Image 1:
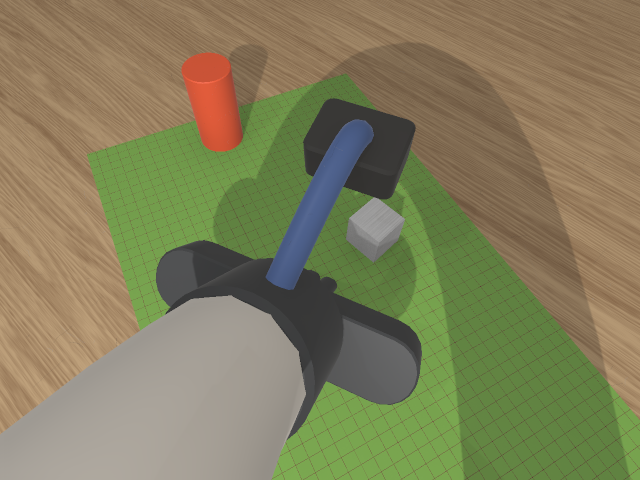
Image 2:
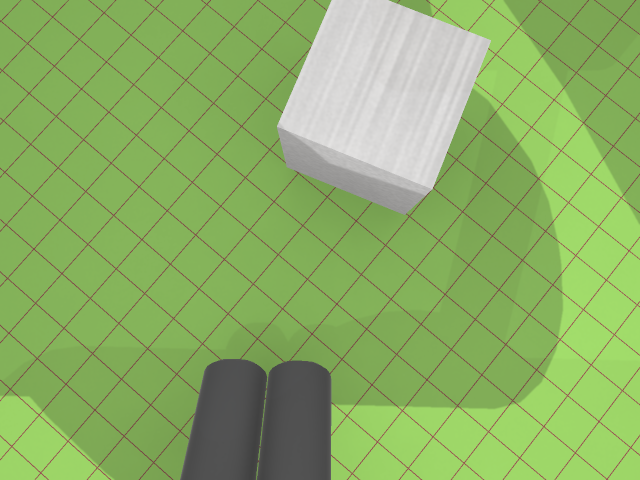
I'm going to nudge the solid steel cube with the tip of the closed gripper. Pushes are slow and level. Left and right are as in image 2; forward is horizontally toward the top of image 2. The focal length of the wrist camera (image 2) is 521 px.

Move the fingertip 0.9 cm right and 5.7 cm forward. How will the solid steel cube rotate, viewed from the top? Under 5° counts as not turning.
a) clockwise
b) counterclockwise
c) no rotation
a

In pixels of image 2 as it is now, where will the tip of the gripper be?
(311, 104)

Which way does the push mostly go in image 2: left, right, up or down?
up

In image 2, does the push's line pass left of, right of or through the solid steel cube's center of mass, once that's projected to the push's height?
Left of it
